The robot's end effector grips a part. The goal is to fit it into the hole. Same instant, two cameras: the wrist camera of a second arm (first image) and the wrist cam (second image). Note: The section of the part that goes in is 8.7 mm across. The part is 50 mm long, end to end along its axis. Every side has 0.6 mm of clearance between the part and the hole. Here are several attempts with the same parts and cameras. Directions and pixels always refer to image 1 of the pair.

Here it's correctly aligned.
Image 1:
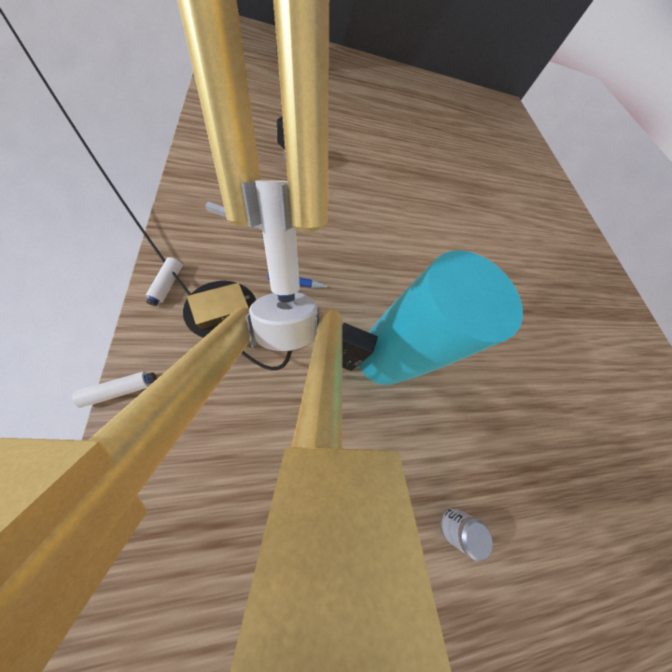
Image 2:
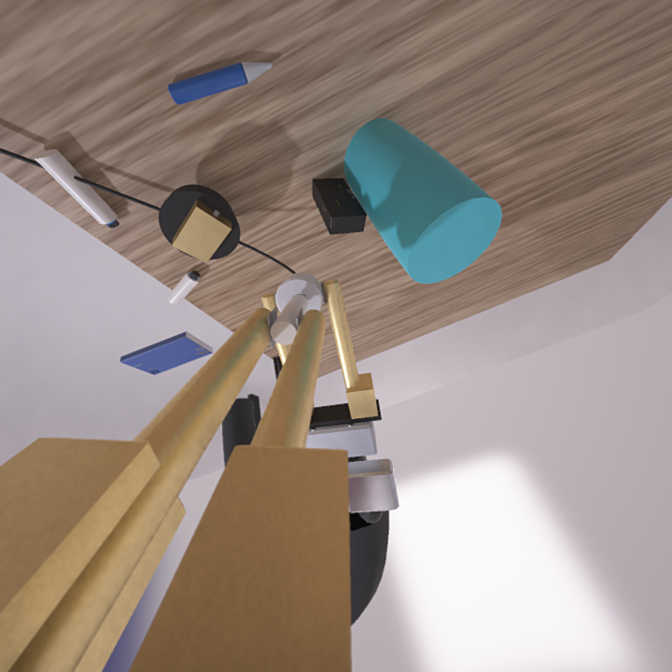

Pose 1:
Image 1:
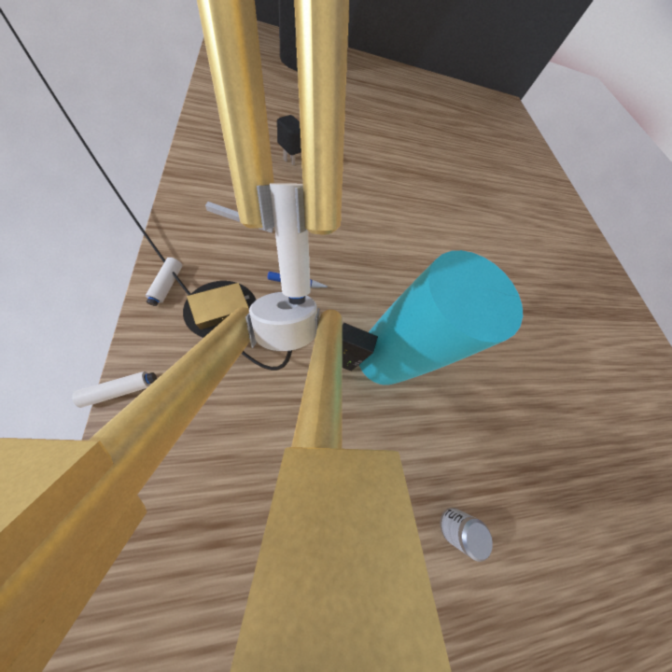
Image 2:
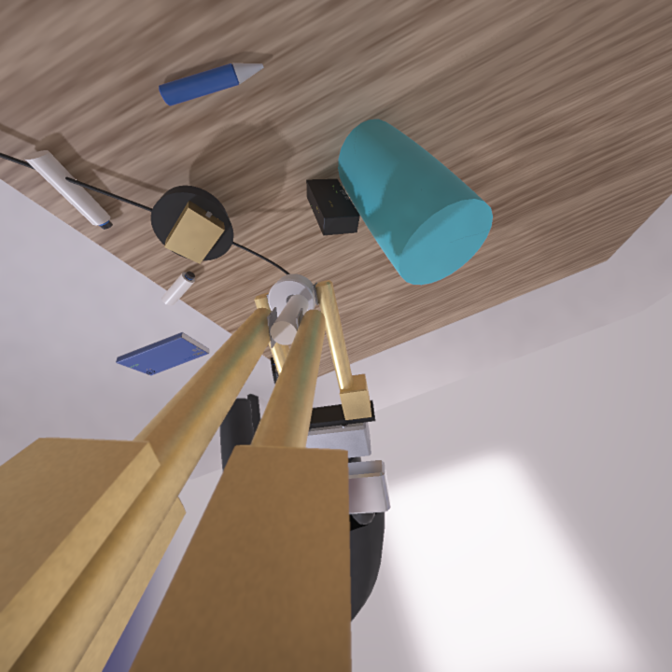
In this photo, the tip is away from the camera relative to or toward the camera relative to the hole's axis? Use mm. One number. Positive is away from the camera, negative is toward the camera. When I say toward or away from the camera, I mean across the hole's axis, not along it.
-1.6
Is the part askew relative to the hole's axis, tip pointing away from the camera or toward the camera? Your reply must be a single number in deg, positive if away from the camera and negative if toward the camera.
0
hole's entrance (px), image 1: (287,304)

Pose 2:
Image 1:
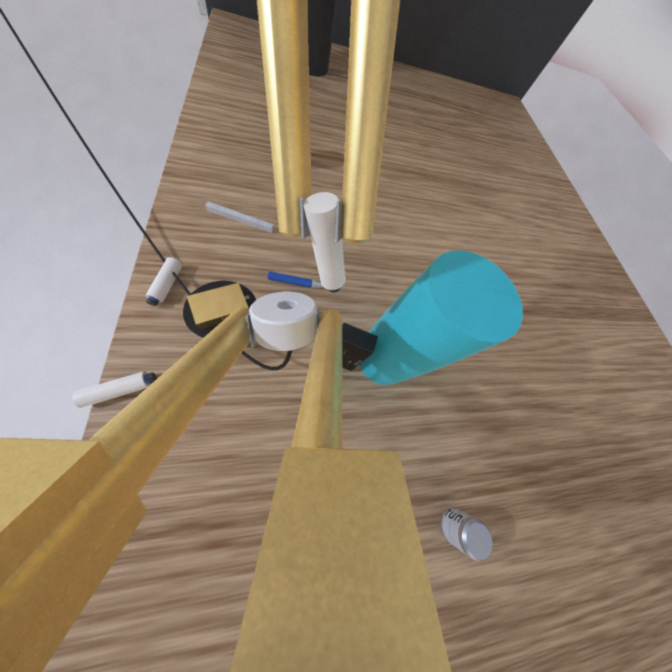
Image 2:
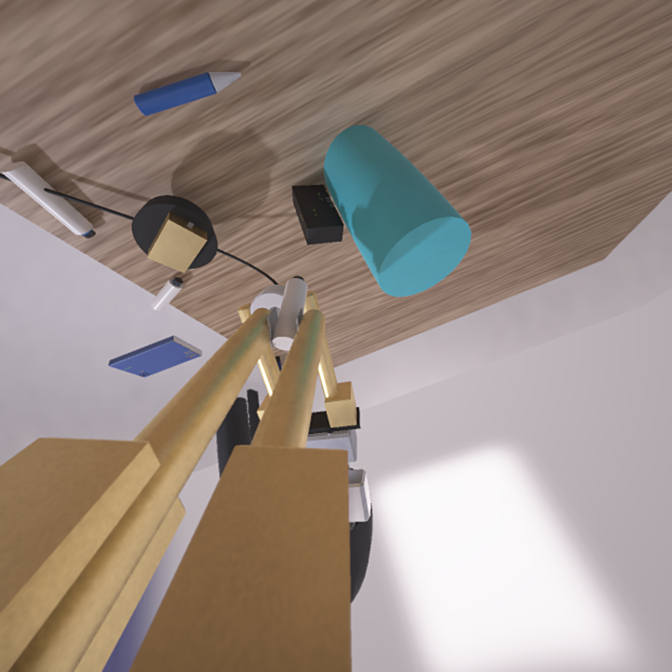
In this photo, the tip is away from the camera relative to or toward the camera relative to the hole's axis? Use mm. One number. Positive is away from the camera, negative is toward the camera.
16.7
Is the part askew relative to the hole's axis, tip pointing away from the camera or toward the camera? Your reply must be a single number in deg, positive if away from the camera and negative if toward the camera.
24
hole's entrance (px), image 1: (287,304)

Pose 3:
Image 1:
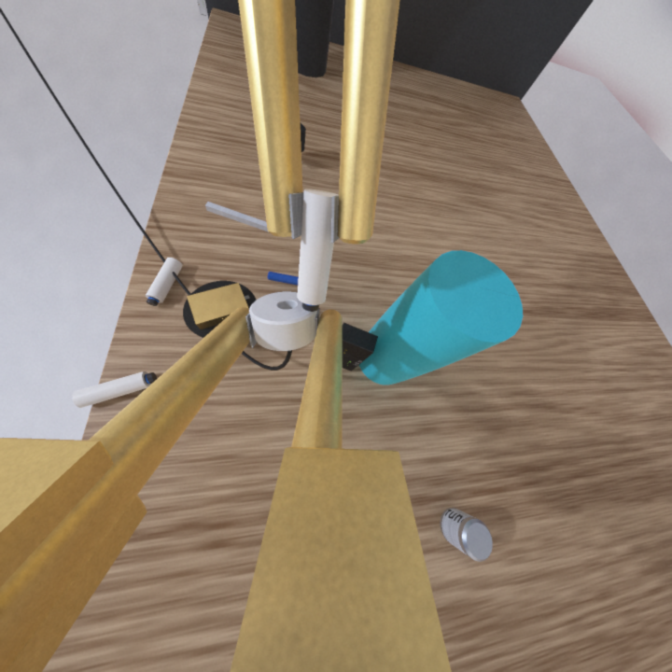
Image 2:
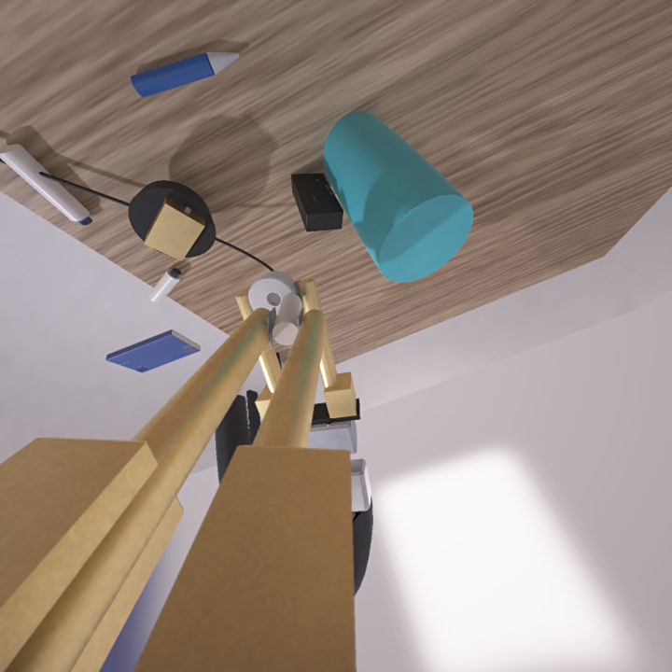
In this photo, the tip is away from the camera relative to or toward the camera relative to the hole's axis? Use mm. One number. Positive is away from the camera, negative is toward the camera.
-5.5
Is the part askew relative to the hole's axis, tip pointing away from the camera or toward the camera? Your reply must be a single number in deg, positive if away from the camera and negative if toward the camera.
4
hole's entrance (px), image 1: (287,304)

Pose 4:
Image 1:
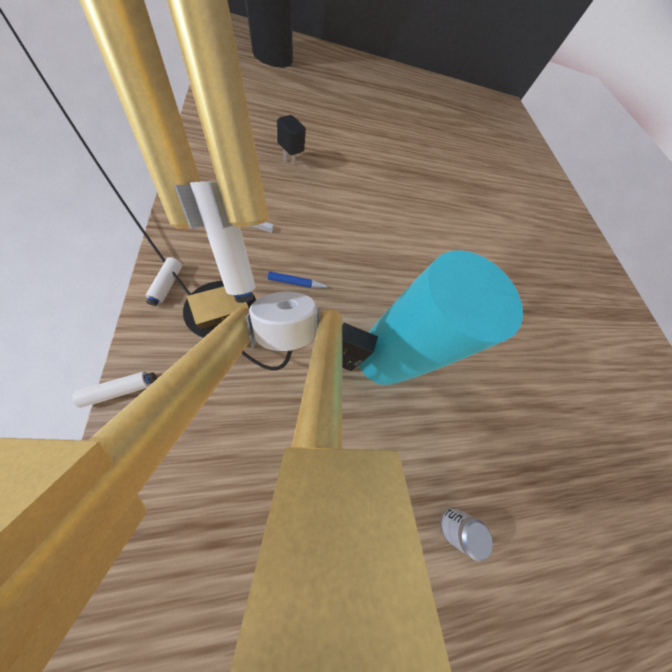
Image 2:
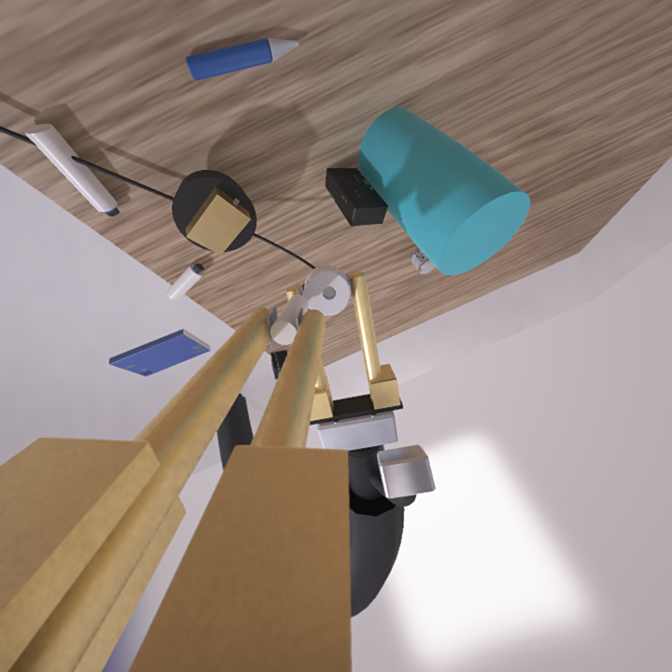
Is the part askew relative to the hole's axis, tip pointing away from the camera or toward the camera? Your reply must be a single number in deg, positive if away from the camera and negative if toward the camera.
-4
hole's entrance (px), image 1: (287,304)
